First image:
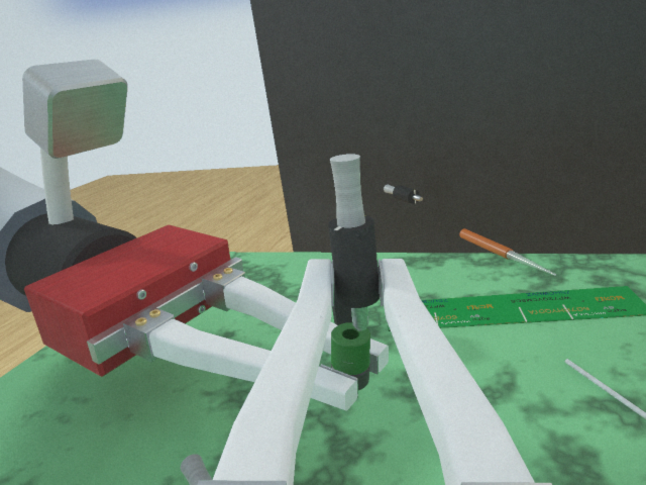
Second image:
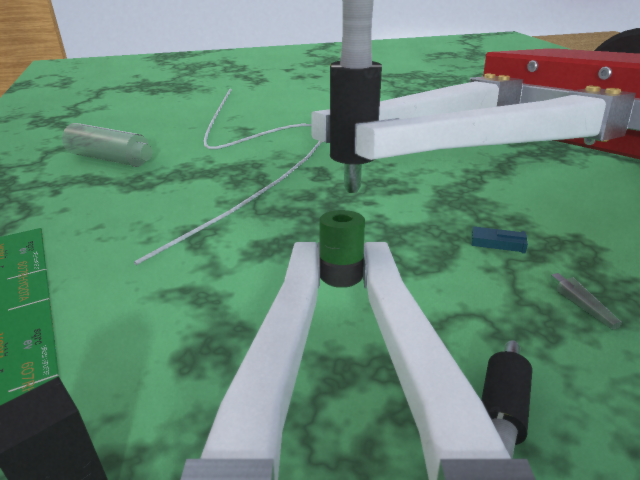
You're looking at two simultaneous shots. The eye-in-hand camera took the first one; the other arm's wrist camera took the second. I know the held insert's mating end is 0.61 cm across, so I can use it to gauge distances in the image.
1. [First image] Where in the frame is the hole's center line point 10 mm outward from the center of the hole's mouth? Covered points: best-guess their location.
x=350, y=312
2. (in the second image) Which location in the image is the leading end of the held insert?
x=352, y=190
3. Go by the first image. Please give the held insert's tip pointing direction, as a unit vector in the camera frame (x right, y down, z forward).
[0.11, 0.92, 0.37]
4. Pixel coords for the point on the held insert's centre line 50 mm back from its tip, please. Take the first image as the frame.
x=349, y=203
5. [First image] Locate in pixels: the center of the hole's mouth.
x=350, y=333
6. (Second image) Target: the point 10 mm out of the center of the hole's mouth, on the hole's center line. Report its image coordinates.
x=342, y=190
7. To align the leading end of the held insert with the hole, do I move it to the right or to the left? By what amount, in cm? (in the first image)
left, 0.41 cm
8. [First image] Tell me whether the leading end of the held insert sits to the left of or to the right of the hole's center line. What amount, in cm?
right, 0.41 cm
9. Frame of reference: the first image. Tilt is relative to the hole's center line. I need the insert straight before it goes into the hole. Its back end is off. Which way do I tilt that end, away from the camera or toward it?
Toward the camera.
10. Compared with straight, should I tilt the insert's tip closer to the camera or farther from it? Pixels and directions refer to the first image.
Farther from the camera.
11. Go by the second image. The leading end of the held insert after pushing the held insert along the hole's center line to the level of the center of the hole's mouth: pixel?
x=351, y=210
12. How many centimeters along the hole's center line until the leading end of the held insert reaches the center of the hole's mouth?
0.76 cm
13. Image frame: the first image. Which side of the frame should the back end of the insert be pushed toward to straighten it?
Right
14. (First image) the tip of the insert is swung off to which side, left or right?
right
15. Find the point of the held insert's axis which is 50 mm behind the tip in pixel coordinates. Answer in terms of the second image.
x=356, y=40
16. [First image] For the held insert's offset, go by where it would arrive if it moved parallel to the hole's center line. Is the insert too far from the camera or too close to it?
Too close to the camera, by 6.6 mm.
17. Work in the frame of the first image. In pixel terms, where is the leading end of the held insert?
x=361, y=328
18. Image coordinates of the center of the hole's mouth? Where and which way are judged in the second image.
x=342, y=218
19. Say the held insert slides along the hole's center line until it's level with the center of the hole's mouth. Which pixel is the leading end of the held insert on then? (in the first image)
x=360, y=344
